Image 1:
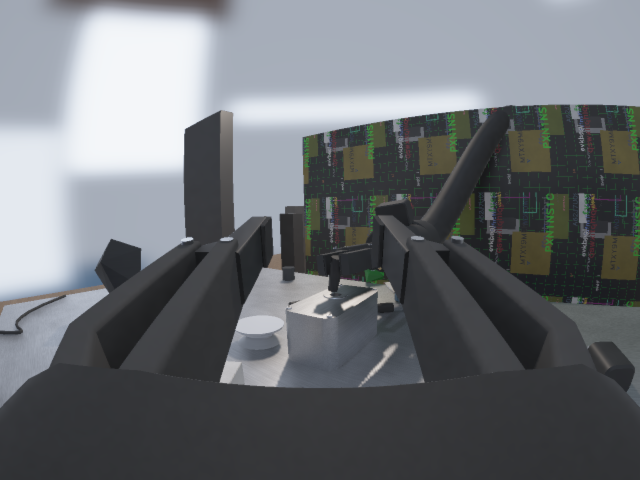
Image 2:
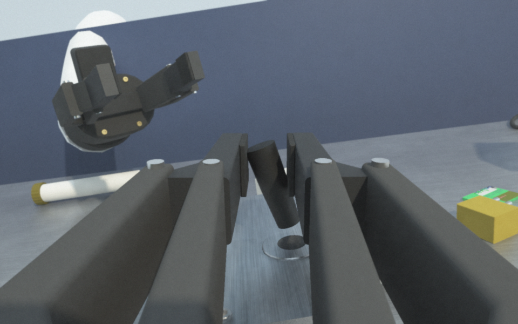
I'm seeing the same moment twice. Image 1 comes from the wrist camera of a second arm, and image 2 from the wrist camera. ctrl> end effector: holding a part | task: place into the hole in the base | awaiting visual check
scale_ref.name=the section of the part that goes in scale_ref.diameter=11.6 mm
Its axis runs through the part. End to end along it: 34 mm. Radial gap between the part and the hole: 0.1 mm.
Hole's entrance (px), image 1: (335, 294)
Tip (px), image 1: (332, 290)
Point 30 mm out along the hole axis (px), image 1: (335, 265)
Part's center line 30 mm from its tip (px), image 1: (337, 261)
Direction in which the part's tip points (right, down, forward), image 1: [-0.13, 0.96, 0.26]
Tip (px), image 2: (288, 222)
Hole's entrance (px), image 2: (292, 242)
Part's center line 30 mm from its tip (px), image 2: (263, 155)
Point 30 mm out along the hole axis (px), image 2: (283, 170)
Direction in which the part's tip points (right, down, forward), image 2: [0.35, 0.91, 0.22]
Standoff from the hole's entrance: 6.0 mm
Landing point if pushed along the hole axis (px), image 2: (290, 236)
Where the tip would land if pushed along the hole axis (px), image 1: (332, 296)

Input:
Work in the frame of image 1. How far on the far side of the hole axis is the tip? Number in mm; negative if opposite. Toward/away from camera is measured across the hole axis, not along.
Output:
-4.4

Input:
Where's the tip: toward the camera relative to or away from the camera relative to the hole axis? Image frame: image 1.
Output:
Toward

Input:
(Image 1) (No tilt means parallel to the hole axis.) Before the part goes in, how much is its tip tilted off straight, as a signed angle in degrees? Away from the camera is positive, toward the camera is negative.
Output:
+9°

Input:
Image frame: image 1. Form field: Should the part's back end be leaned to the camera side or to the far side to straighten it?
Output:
The back end should be leaned 9° to the far side.

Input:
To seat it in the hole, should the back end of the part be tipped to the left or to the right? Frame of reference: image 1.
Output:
left

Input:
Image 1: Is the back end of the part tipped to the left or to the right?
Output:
right

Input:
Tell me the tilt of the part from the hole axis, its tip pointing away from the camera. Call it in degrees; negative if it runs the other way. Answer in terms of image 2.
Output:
-2
